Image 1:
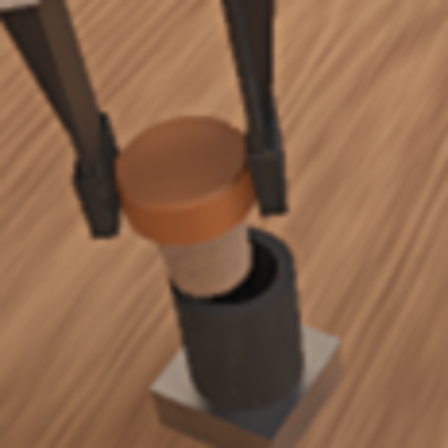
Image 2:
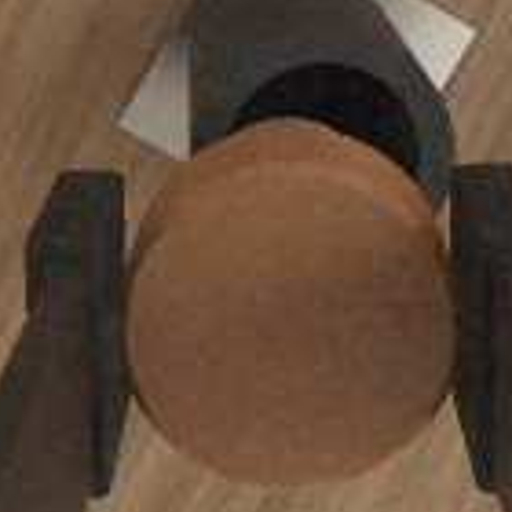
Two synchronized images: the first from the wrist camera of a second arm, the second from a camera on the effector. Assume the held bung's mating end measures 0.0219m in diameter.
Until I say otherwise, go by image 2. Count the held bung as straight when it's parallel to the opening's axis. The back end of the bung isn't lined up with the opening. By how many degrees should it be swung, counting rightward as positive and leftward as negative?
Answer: +4°

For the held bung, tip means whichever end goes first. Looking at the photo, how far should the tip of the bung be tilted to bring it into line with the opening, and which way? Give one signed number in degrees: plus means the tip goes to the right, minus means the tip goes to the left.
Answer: -4°

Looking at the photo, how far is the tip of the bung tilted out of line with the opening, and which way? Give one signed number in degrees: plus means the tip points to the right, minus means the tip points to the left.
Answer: 4°

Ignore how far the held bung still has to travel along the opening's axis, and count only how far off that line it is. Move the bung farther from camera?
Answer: No

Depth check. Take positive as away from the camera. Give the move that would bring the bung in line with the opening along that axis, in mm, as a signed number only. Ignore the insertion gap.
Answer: -2

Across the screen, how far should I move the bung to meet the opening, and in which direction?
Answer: 5 mm to the right
